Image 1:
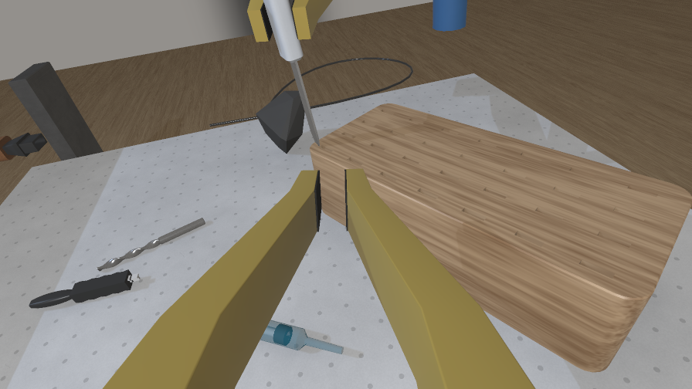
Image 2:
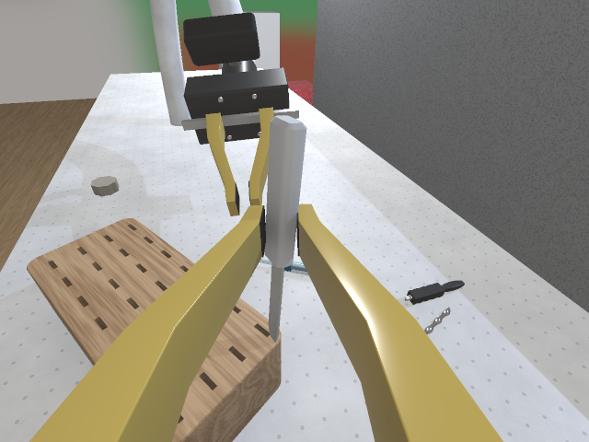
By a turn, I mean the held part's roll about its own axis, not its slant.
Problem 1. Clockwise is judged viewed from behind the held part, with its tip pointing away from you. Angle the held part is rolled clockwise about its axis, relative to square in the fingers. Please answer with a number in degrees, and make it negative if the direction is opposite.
-32
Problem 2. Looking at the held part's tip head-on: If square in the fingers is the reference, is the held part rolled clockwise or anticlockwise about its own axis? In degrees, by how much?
clockwise, 32°
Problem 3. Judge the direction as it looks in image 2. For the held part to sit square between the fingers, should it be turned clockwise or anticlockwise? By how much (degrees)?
clockwise, 32°
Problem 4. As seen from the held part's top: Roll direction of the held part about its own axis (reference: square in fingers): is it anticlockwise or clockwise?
anticlockwise
